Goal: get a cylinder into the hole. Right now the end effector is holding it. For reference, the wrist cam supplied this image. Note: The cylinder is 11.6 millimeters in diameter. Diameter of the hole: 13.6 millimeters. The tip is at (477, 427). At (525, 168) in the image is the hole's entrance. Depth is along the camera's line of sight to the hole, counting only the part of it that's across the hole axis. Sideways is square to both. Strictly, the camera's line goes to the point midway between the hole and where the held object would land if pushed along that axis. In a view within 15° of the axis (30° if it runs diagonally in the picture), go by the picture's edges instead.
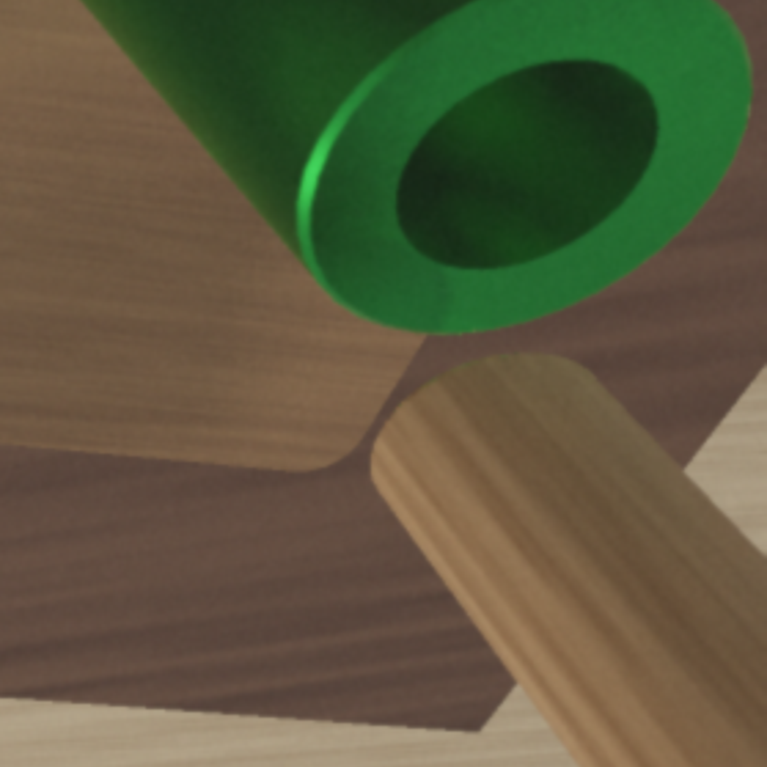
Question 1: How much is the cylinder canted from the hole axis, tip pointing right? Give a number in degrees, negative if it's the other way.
1

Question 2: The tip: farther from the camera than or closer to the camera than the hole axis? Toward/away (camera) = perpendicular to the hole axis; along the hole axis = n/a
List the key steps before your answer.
Tip at (477, 427), hole at (525, 168)
Gap along the axis ≈ 7.9 mm
Pushed straight in, it lands at (391, 329)
Its miss has a component of 56.9 px farther from the camera
Scale that way ≈ 13.06 px/mm
Offset = 56.9 / 13.06 = 4.4 mm
So: farther

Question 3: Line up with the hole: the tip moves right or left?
right
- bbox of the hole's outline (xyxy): [395, 59, 658, 270]
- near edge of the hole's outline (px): (461, 99)
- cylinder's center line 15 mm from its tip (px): (682, 674)
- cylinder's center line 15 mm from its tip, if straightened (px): (686, 668)
